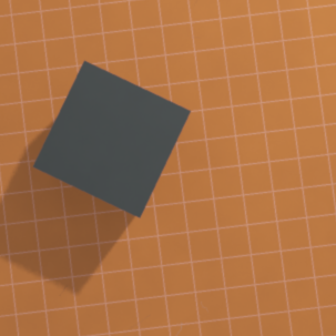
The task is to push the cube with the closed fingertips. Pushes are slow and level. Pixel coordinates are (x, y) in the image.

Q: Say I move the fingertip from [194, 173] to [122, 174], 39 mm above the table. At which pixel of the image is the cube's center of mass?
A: [114, 142]

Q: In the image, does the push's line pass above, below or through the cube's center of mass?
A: Below it

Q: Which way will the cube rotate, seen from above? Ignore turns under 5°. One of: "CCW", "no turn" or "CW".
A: CW
